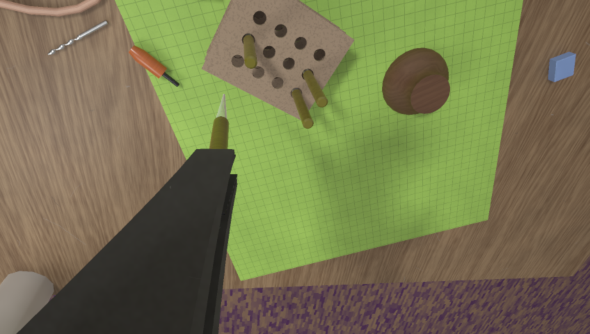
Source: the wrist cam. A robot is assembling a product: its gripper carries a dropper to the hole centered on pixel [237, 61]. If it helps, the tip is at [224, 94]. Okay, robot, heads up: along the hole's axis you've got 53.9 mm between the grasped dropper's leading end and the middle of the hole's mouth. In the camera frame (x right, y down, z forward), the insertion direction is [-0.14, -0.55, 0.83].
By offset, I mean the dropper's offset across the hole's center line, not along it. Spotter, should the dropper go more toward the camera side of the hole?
Yes
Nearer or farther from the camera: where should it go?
nearer
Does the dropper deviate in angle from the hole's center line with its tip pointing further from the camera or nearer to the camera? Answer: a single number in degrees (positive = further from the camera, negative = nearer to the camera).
+4
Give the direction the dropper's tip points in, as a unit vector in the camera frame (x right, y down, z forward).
[-0.15, -0.49, 0.86]
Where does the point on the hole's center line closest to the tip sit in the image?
[237, 89]
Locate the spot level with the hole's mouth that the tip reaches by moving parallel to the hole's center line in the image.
[226, 65]
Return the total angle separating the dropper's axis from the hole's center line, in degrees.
4 degrees
